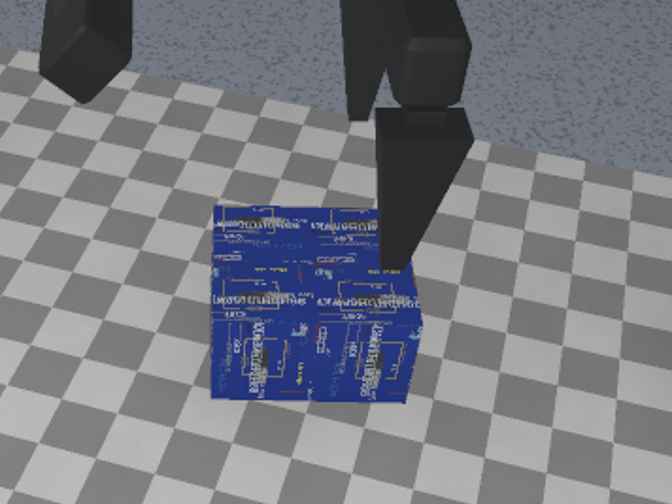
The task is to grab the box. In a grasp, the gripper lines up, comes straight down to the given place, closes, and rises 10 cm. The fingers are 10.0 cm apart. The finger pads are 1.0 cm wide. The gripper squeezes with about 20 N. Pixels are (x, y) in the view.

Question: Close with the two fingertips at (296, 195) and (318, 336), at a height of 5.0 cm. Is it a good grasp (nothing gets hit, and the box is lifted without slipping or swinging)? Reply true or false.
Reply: true
